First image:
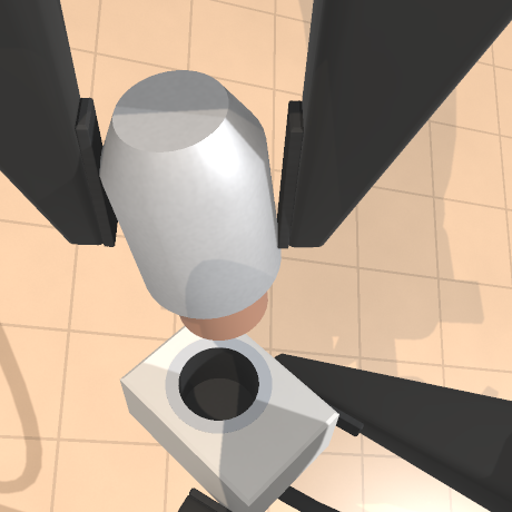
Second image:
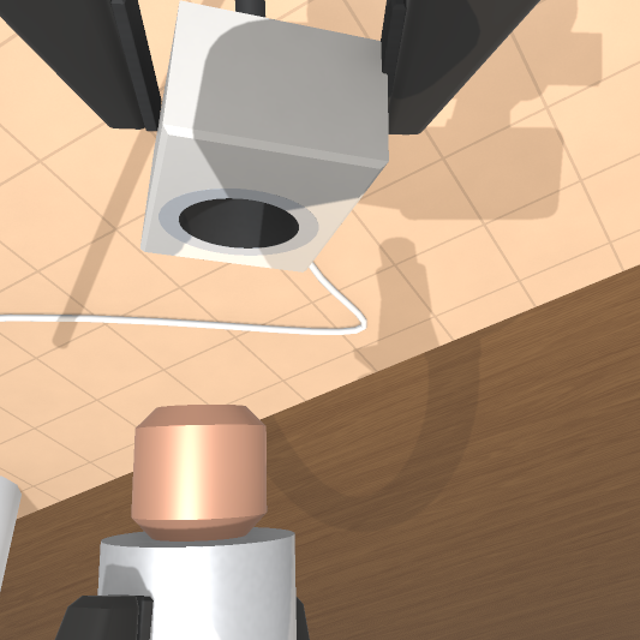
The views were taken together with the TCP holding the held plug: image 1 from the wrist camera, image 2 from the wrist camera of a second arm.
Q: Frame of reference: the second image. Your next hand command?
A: Swing the held plug's back end 4 deg to the left and 7 deg nearer to the camera, pivoting on its tip. Move the held plug 3 mm to the right and 1 mm nearer to the camera. Then guide it straight in.
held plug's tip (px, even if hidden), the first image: (224, 308)
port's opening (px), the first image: (218, 383)
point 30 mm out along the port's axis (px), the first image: (217, 300)
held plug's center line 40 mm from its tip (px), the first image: (176, 132)
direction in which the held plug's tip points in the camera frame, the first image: [0.14, 0.55, 0.83]
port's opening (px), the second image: (239, 224)
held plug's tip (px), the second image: (201, 407)
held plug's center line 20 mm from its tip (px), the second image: (198, 595)
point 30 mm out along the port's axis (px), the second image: (220, 464)
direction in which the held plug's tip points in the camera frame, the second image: [-0.02, -0.95, 0.31]
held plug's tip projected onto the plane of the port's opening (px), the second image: (218, 225)
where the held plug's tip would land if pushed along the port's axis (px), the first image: (224, 371)

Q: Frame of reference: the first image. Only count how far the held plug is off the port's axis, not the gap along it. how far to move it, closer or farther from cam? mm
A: closer, 2 mm

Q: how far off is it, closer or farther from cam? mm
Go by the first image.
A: farther, 2 mm
